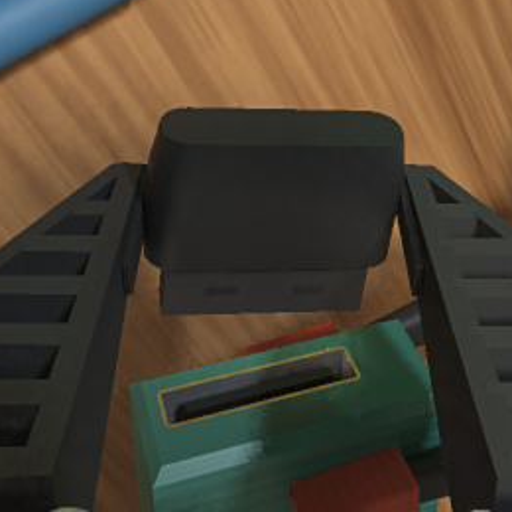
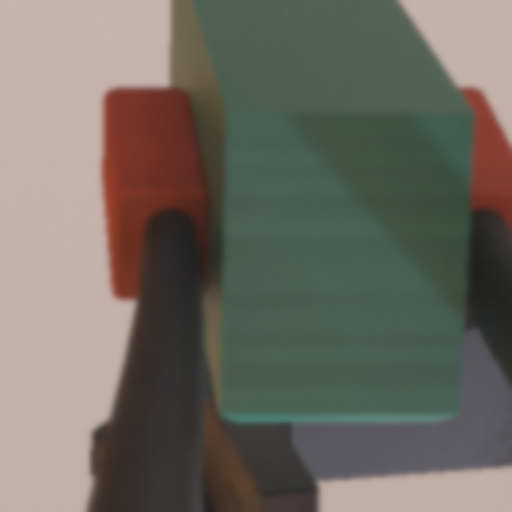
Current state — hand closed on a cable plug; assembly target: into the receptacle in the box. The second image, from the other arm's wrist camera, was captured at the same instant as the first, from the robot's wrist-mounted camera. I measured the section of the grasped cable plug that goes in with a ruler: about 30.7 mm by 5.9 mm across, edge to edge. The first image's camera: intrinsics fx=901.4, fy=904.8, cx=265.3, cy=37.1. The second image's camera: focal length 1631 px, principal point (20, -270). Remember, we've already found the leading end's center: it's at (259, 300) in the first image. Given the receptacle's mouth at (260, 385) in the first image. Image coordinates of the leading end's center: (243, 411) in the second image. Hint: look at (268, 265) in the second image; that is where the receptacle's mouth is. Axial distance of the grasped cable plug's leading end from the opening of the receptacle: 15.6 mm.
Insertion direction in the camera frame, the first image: [0.00, 0.89, 0.45]
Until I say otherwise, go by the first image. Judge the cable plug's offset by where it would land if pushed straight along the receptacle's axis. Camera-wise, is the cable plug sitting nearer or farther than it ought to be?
farther
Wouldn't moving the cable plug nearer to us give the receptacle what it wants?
Yes
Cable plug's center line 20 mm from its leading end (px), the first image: (274, 193)
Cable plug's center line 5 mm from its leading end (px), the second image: (243, 460)
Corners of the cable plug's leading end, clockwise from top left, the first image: (158, 289), (350, 285), (359, 311), (160, 316)
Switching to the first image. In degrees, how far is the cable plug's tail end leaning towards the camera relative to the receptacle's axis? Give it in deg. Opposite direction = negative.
-1
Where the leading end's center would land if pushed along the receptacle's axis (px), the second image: (246, 268)
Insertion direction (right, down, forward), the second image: [0.00, -0.98, -0.17]
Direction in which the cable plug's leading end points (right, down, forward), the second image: [-0.01, -1.00, -0.06]
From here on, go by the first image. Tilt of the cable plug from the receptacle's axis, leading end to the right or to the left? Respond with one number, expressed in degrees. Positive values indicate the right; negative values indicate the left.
-6
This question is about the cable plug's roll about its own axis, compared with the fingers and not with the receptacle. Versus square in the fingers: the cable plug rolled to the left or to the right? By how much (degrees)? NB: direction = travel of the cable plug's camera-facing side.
9° right
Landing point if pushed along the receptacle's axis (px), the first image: (259, 373)
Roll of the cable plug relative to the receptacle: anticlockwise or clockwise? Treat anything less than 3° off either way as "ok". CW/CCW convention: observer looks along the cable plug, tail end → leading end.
Clockwise
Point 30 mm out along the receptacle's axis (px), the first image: (260, 235)
